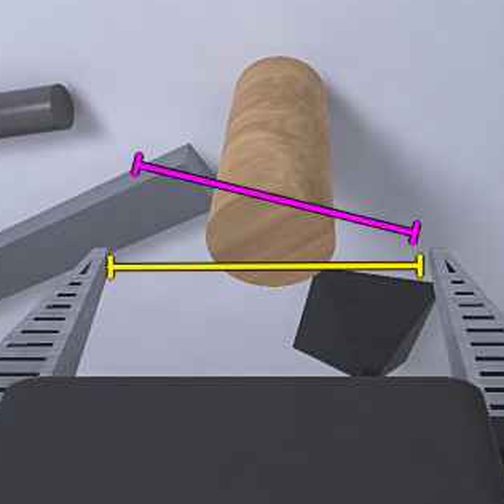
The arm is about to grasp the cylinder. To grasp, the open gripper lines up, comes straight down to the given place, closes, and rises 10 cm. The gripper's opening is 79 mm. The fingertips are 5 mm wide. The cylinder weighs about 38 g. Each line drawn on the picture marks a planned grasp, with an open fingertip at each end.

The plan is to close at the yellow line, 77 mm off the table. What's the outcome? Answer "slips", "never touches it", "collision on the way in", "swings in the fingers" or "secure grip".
never touches it
